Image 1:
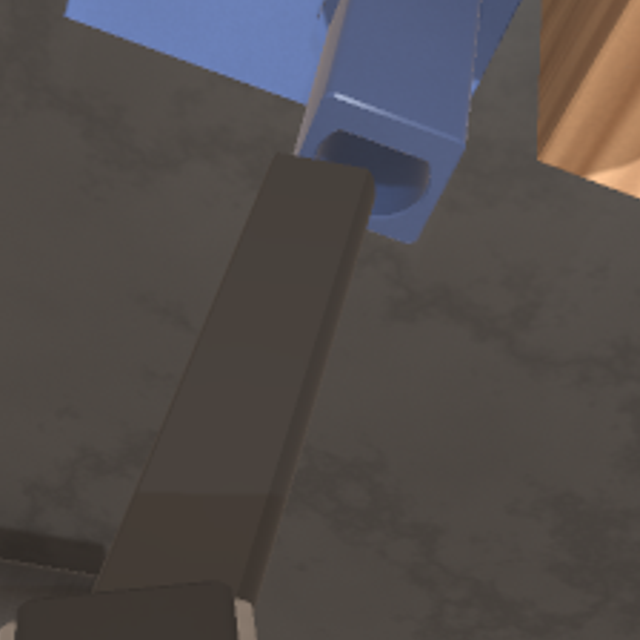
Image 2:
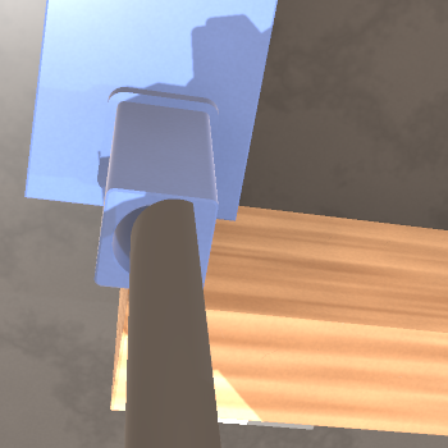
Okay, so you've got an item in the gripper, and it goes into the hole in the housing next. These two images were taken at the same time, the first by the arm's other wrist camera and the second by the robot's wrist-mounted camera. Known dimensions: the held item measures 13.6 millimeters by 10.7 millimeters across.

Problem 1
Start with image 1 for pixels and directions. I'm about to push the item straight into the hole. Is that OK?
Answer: Not yet. Tilt the item's rear end 4° right, pivoting on its tip. Twist it 15° clockwise, as seen from its rear end. Move the item 5.7 mm right and 3.0 mm to the far side. Then guide it straight in.
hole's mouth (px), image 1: (371, 172)
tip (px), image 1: (322, 181)
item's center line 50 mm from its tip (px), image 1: (208, 504)
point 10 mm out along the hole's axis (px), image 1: (361, 223)
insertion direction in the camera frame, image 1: [0.16, -0.61, 0.77]
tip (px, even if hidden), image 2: (172, 235)
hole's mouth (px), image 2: (155, 244)
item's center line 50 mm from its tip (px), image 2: (184, 415)
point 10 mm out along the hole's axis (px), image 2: (155, 274)
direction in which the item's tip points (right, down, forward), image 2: [-0.16, -0.30, 0.94]
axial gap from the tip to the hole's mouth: 7.5 mm
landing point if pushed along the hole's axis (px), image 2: (172, 213)
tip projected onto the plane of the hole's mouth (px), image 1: (331, 145)
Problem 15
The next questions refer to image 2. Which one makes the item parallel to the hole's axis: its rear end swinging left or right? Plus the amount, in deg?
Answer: left, 1°
